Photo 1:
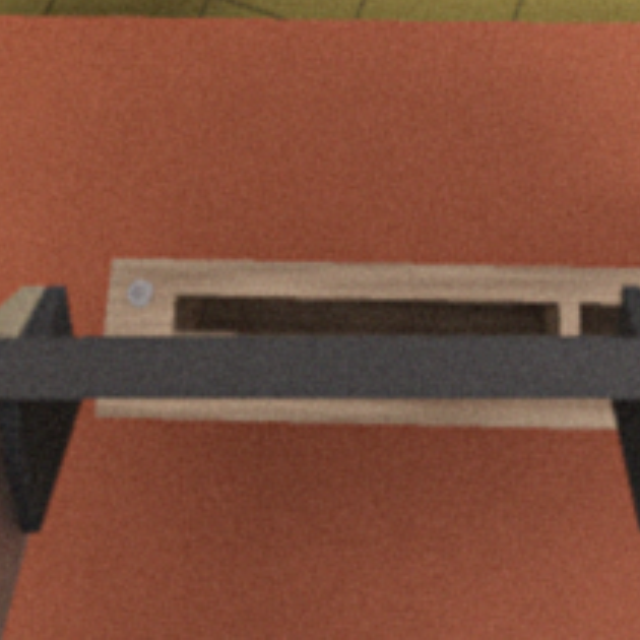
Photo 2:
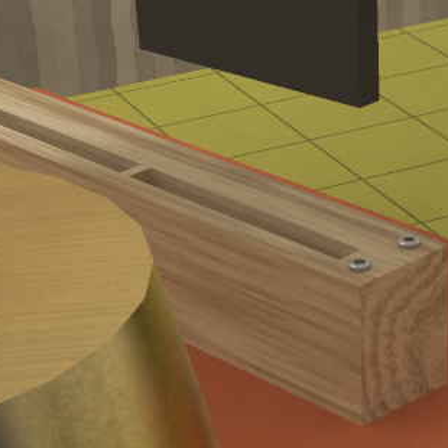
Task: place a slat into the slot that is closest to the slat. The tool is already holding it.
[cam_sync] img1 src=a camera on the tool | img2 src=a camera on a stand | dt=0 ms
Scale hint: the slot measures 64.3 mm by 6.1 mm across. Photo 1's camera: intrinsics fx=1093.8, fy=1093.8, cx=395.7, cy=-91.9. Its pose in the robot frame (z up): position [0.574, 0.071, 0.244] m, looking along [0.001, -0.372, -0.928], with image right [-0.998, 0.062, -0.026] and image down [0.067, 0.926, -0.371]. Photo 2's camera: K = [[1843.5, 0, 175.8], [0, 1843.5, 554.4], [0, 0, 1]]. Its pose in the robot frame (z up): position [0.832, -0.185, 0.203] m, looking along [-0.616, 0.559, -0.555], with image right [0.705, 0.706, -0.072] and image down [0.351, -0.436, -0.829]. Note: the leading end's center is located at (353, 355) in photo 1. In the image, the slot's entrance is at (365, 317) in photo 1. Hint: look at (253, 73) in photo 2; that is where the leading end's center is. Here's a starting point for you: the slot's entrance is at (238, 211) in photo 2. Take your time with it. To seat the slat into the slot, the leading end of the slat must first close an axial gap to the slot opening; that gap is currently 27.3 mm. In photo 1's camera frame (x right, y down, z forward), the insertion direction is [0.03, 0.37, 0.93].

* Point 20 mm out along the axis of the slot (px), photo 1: (358, 314)
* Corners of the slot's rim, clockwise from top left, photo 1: (175, 293), (559, 301), (561, 341), (171, 333)
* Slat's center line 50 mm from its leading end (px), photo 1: (335, 366)
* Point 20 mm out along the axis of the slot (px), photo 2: (233, 117)
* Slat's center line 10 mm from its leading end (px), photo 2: (250, 23)
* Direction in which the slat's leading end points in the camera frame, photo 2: [0.08, 0.84, 0.53]
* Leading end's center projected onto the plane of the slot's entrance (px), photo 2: (259, 202)
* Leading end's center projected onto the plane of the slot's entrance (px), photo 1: (364, 354)
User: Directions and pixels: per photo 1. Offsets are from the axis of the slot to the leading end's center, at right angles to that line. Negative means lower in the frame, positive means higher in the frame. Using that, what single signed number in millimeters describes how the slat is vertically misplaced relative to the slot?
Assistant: -5.6 mm
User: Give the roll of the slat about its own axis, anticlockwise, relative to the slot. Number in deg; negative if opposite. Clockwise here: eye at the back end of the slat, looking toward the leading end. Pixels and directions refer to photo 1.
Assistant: 1.1
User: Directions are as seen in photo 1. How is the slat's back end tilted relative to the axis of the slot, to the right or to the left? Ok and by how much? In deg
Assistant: Right, 1.5°
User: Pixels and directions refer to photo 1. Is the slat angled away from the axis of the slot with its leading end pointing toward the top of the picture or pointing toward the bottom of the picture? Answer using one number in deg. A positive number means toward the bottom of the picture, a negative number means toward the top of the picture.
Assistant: -0.7
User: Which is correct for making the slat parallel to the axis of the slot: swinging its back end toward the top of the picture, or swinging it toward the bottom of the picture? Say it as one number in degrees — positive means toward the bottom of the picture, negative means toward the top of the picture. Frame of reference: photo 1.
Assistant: -0.7
